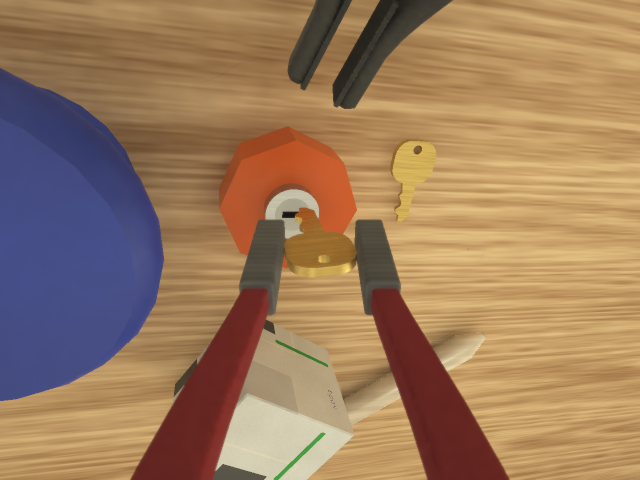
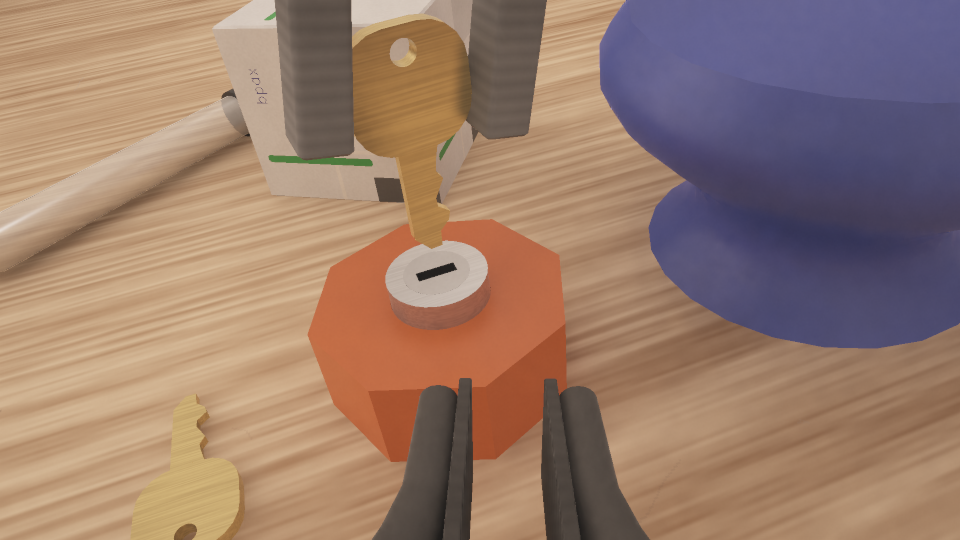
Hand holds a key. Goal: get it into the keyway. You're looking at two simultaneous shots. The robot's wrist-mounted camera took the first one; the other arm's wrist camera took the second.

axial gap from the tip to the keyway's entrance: 12.1 mm
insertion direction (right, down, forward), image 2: [0.10, 0.77, 0.63]
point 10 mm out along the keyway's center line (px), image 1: (297, 226)
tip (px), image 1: (302, 210)
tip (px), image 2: (435, 244)
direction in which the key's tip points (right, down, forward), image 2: [0.10, 0.77, 0.63]
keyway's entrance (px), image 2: (436, 271)
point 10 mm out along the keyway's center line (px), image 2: (428, 230)

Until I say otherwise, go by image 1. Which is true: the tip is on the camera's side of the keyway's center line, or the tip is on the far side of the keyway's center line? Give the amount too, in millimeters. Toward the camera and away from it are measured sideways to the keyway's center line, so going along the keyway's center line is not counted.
camera's side, 6.4 mm

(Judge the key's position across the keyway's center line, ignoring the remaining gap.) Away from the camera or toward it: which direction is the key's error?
Toward the camera.
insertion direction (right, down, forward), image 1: [-0.21, -0.47, 0.85]
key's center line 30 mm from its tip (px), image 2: (405, 79)
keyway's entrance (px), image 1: (292, 214)

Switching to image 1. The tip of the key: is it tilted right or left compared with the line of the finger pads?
left

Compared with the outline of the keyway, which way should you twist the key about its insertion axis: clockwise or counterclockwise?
Twist it clockwise.

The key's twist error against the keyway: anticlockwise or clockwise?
The twist error is anticlockwise.
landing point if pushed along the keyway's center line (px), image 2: (444, 295)
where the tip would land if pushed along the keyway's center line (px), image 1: (296, 196)
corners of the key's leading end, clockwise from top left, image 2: (427, 243), (438, 239), (442, 244), (431, 249)
